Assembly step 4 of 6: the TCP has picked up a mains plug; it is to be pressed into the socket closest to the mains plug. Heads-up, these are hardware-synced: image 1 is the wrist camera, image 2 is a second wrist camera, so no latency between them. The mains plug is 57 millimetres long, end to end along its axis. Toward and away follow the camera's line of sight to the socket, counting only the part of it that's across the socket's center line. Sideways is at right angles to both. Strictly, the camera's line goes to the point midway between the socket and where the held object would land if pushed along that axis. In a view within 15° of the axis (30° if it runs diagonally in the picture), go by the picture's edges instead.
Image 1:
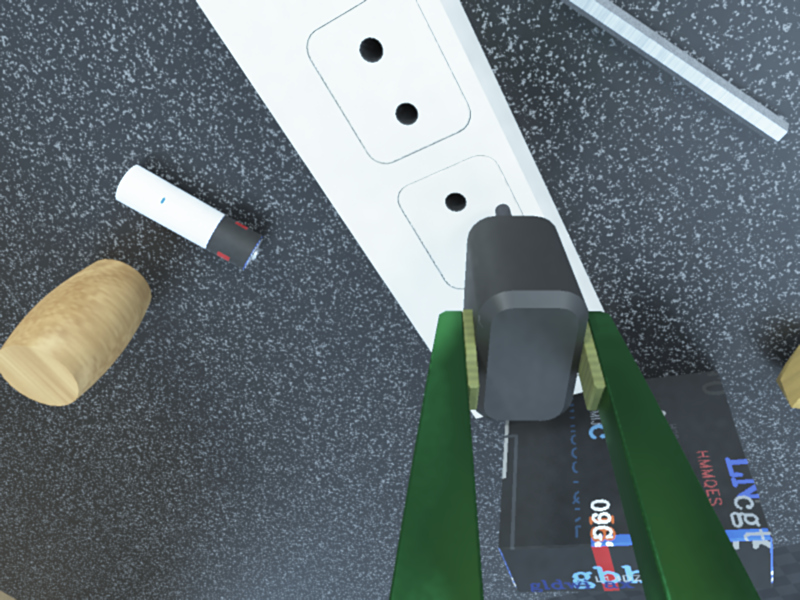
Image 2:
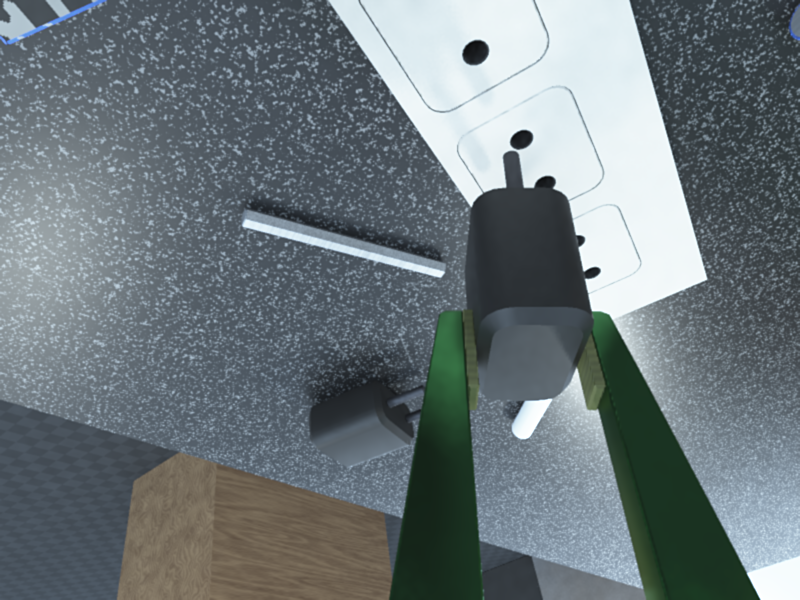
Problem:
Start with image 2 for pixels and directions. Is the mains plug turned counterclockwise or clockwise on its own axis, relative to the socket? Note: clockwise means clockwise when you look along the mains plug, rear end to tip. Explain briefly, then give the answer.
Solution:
Across its tip, its midline runs from [498, 182] to [514, 182]
Matched to the socket, that would run from [499, 185] to [513, 180]
So it's rolled about 29° clockwise
So: Clockwise
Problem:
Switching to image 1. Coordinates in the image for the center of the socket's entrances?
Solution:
[469, 227]
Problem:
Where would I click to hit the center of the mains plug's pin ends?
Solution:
[499, 238]
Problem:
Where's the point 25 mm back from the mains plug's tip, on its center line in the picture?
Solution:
[510, 285]
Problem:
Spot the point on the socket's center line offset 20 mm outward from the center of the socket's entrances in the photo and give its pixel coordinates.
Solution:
[463, 264]
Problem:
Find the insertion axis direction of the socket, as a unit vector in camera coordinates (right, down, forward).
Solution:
[0.16, -0.59, 0.79]
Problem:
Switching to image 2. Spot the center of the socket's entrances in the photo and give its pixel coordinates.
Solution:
[533, 162]
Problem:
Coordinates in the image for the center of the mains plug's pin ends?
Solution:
[506, 182]
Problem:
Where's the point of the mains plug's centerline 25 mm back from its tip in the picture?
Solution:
[515, 252]
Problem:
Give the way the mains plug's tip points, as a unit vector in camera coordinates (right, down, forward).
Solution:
[0.00, -0.80, 0.60]
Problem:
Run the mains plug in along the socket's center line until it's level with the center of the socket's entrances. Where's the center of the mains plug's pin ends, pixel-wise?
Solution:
[500, 168]
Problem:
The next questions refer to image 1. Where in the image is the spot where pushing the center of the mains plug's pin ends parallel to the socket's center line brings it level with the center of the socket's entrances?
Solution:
[500, 227]
